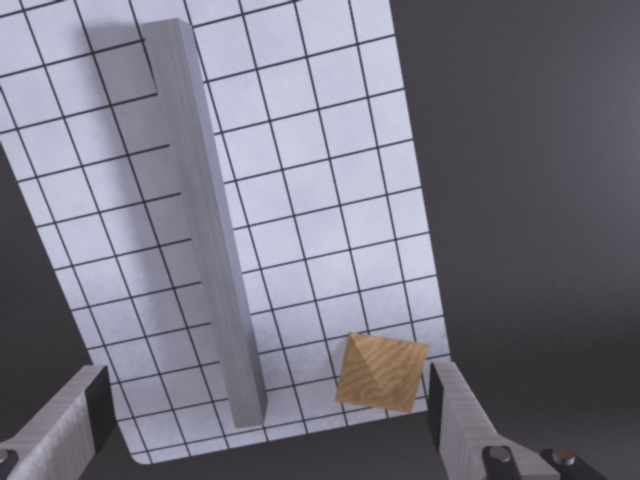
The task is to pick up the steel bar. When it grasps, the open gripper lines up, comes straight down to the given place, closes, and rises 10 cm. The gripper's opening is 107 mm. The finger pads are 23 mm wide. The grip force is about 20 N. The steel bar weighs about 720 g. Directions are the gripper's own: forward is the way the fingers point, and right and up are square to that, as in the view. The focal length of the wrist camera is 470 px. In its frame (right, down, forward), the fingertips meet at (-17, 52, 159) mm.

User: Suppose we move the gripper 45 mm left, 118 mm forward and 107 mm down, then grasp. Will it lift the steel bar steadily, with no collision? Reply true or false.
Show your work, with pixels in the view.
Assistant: Open fingertips: (143, 429) and (309, 427)
Their height above the table: 5 mm
Way in: clear.
Between the pads: nothing. They close 3 mm to the side of it.
Answer: false

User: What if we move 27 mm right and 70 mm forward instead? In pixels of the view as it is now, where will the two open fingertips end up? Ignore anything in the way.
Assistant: (231, 307) and (454, 305)

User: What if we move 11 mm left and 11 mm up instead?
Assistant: (76, 366) and (398, 363)
